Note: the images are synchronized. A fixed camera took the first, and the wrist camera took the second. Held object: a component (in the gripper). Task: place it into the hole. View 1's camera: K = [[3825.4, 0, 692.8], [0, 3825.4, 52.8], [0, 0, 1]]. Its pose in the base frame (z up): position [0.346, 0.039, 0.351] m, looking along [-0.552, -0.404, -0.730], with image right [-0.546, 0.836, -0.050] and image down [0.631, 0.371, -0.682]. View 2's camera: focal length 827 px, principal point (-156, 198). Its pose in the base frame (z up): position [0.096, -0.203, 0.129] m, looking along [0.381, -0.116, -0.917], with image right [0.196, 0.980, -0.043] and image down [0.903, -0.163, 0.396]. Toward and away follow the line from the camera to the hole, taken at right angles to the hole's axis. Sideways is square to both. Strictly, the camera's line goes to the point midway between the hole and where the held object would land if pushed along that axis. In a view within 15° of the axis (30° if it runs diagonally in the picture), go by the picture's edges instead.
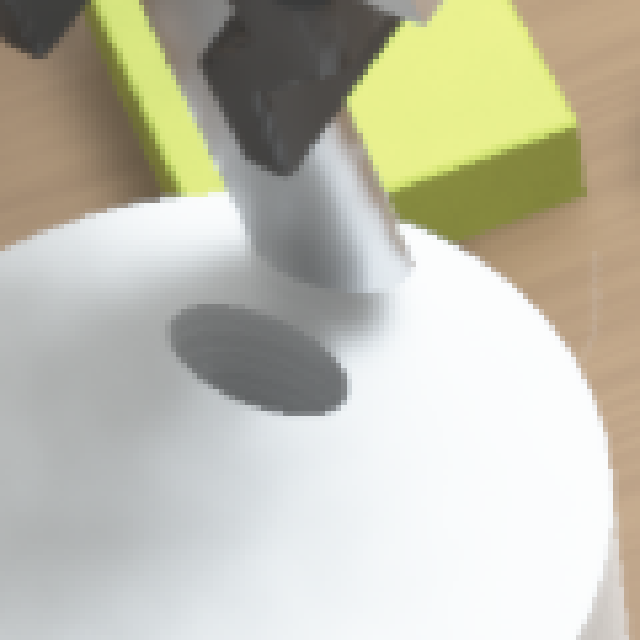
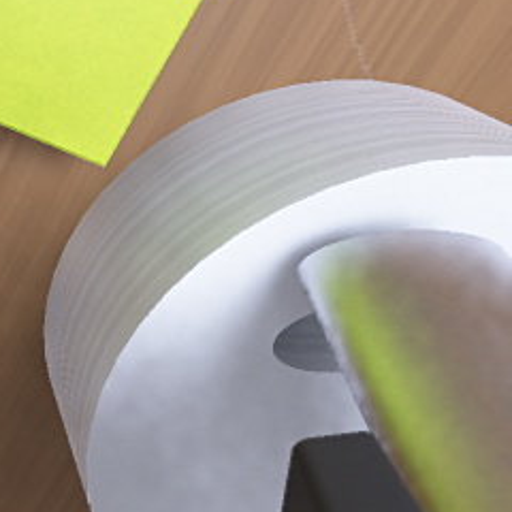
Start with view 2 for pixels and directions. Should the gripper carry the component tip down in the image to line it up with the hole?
Yes

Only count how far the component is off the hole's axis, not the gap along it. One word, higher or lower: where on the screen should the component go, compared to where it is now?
lower

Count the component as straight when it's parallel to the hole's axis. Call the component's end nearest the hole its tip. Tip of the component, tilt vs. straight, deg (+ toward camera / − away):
-4°

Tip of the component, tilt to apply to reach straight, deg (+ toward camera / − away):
4°

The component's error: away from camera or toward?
Toward the camera.

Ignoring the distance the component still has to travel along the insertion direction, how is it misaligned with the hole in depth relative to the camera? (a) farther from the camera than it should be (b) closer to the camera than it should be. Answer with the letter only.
b

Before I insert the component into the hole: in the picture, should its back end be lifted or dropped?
Lifted

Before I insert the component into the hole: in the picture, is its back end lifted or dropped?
Dropped

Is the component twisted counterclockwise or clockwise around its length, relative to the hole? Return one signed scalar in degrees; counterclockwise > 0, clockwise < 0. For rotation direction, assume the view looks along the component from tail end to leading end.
0

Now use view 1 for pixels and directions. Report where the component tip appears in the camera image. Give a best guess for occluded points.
(331, 248)

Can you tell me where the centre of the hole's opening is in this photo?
(258, 359)

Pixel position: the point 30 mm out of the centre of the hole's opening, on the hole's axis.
(218, 173)

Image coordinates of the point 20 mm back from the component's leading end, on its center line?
(273, 120)

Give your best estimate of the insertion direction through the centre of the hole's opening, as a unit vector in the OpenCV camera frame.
[0.05, 0.68, 0.73]

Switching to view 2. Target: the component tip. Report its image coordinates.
(399, 267)

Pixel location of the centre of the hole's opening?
(363, 335)

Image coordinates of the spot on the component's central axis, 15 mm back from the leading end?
(452, 346)

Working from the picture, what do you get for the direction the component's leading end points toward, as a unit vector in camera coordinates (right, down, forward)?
[0.21, -0.47, 0.86]

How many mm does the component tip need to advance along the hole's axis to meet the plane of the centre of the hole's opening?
5.4 mm

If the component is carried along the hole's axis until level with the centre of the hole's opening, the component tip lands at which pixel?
(374, 246)

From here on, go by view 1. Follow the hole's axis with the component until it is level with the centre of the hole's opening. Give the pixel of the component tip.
(337, 280)

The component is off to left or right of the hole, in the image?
Right

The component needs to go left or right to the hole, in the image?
Left
